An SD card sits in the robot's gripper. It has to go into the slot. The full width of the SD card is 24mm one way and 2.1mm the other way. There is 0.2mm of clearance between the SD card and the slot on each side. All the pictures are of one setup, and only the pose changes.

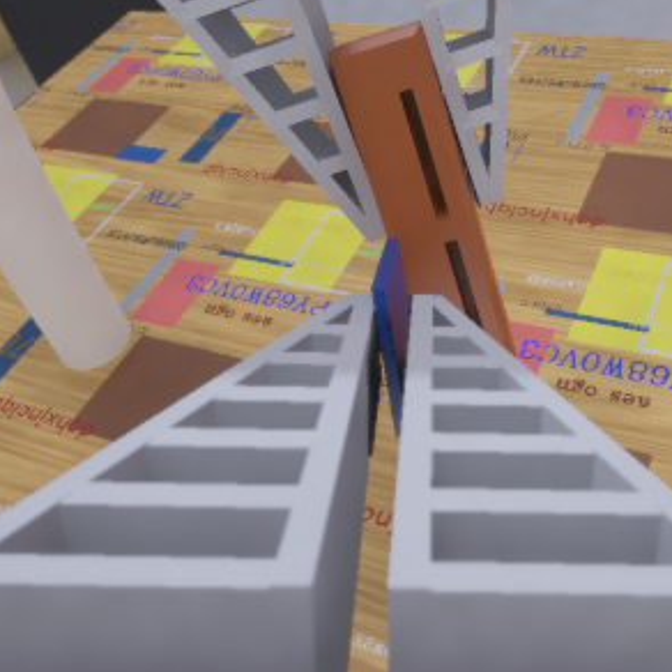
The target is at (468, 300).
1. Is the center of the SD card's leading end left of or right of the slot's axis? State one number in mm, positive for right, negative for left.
-12.2
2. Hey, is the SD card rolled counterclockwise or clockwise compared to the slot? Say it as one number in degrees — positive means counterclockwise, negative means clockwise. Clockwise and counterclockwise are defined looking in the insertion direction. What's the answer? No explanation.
-8
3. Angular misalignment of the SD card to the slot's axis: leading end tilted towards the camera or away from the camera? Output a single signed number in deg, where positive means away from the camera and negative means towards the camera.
2
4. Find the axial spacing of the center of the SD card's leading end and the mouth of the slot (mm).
5.0 mm

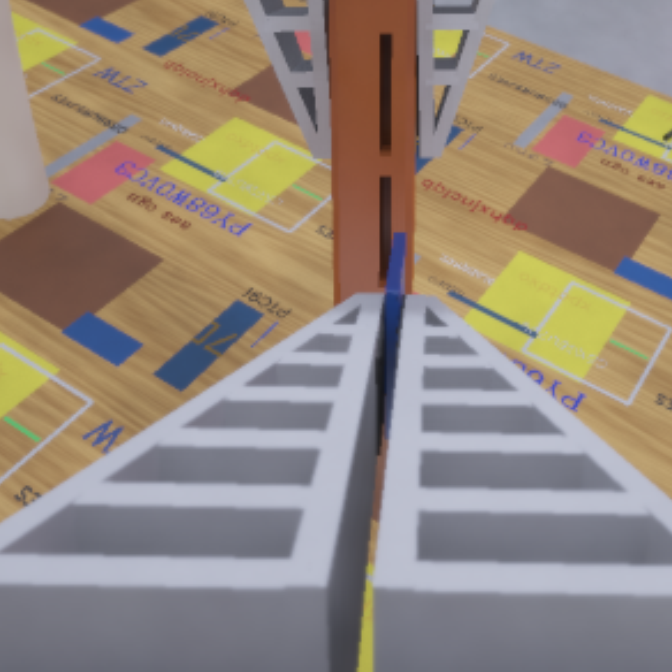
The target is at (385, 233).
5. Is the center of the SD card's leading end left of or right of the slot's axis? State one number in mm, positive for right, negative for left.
4.7
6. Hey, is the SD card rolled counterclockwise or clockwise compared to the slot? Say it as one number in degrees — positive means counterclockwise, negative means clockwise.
0
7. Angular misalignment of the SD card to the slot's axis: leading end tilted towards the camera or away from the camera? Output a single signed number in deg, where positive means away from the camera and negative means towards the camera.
0
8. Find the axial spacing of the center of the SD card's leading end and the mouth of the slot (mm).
27.7 mm

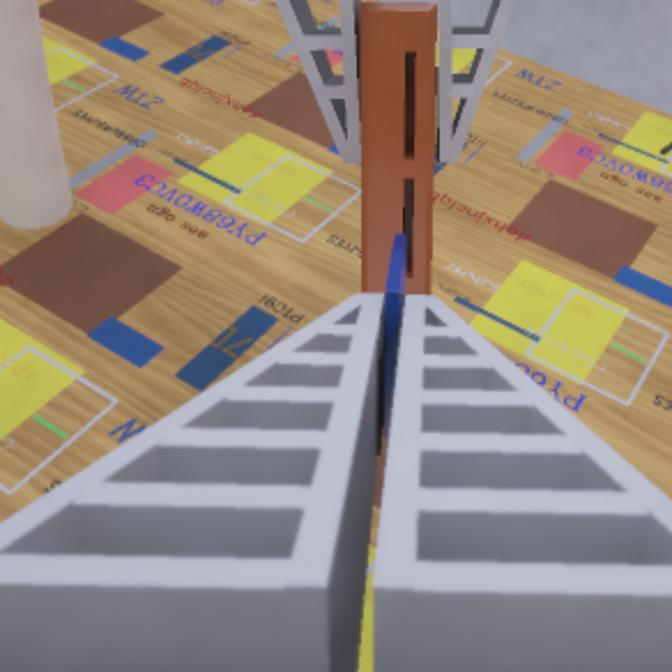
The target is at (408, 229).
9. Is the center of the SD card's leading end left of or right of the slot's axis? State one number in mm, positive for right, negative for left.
0.0
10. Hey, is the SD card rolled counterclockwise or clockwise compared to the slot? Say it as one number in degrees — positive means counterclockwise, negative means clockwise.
0
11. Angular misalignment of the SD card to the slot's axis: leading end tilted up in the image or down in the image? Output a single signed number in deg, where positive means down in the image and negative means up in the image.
0
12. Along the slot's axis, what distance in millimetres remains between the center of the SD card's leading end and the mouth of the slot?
Unclear from nearly end-on: about 42 to 64 mm. A side view would help.

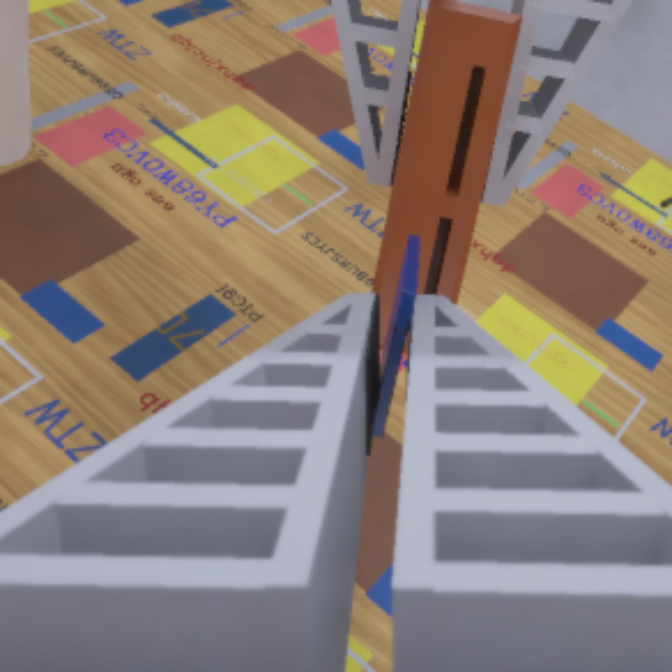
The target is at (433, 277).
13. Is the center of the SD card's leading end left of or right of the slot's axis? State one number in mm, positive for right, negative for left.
-5.9
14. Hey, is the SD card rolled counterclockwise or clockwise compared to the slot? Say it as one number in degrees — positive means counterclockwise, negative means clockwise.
-1
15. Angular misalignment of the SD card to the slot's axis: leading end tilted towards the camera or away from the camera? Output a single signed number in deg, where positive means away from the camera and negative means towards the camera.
0
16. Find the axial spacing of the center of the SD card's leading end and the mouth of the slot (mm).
10.1 mm

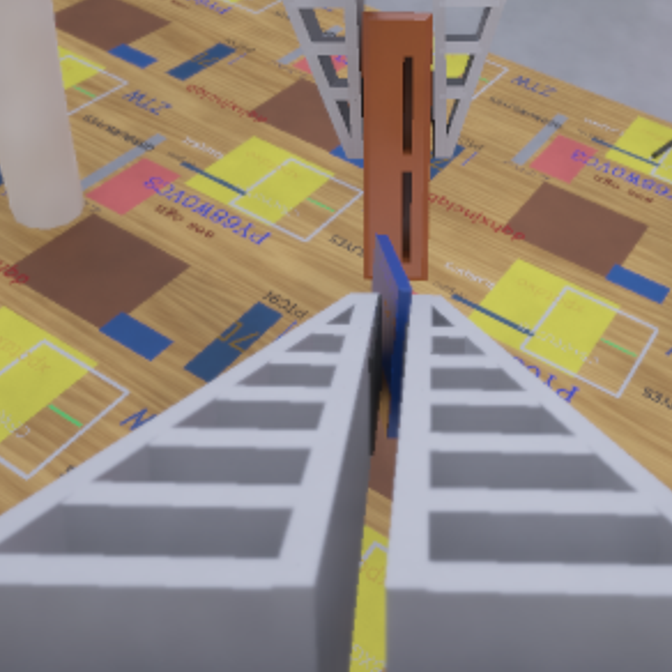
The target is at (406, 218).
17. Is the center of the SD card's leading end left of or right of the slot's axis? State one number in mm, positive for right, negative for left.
-3.2
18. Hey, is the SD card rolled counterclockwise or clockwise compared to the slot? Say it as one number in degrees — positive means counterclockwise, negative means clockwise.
-4
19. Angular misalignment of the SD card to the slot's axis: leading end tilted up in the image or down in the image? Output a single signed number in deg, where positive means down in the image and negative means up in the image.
0
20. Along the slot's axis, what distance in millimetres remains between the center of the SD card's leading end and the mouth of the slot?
Unclear from nearly end-on: about 62 to 86 mm. A side view would help.

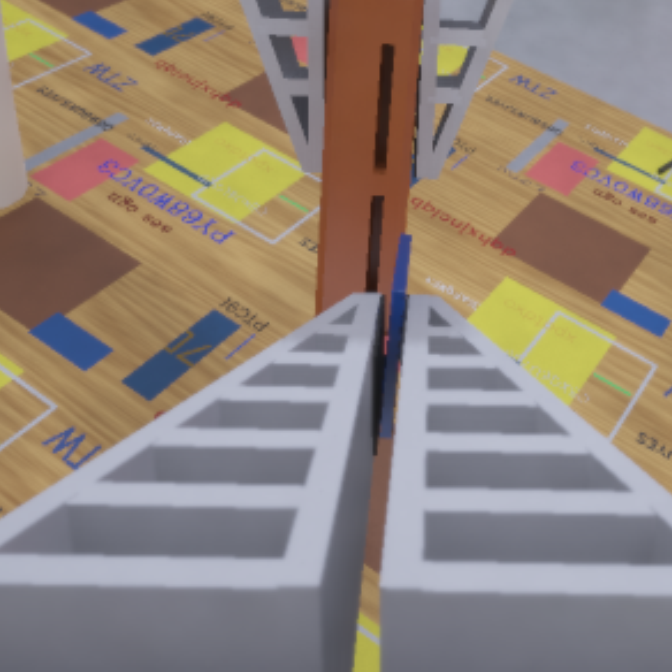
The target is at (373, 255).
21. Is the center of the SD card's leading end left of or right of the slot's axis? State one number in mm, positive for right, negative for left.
6.4
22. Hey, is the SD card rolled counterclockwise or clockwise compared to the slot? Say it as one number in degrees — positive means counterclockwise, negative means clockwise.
-1
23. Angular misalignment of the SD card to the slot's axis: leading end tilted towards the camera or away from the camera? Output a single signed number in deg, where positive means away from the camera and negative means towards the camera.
0
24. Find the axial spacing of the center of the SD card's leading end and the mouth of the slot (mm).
15.2 mm

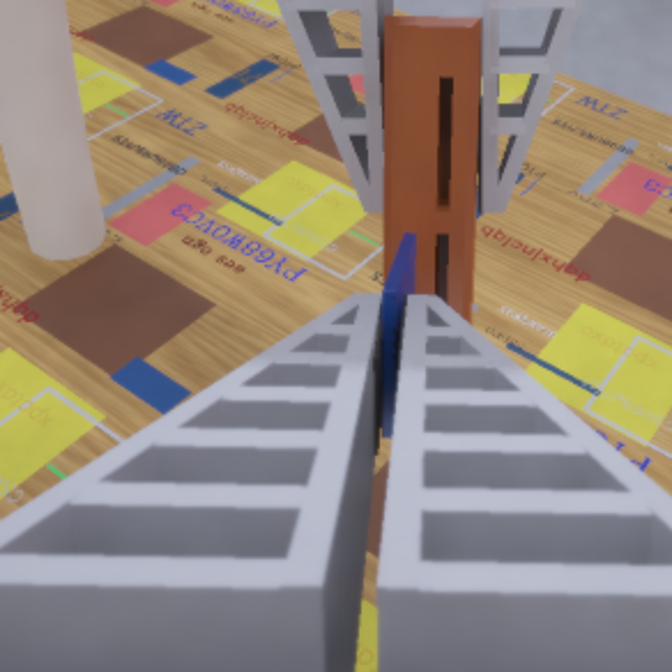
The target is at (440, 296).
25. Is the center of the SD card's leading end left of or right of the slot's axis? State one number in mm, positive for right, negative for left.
-5.6
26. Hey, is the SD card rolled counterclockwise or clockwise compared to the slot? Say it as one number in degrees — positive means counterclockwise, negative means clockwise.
0
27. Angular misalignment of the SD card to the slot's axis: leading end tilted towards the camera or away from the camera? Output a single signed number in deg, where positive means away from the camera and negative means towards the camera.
-2
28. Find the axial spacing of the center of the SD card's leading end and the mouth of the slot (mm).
6.2 mm

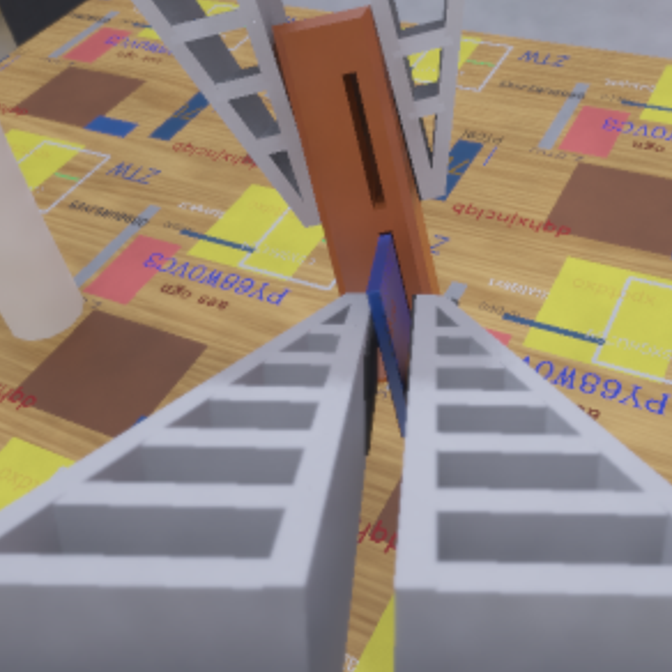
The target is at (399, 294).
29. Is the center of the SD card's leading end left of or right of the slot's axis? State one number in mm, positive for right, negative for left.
0.0
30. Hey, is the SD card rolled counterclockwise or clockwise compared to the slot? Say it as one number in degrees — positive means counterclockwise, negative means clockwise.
0
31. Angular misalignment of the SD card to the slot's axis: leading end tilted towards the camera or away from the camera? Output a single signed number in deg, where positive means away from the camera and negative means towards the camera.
0
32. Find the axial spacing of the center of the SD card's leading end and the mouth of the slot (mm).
1.5 mm
